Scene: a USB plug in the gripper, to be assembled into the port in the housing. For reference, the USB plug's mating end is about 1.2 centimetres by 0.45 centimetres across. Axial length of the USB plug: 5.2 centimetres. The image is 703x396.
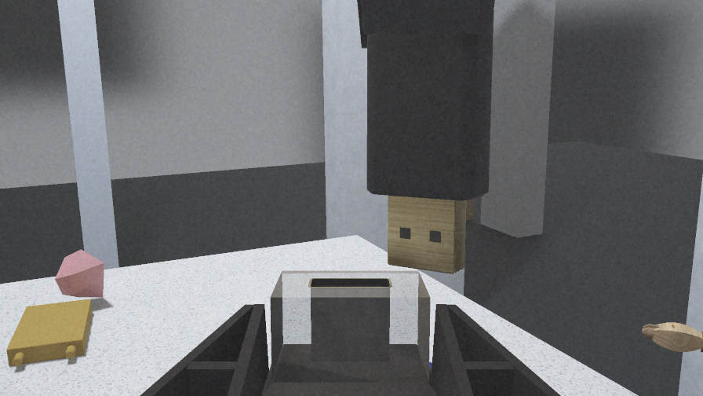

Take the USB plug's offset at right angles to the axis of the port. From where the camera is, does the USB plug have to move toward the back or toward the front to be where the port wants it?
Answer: front
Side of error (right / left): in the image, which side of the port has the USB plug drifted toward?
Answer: Right
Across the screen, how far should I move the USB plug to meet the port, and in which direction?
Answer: 12.1 mm to the left
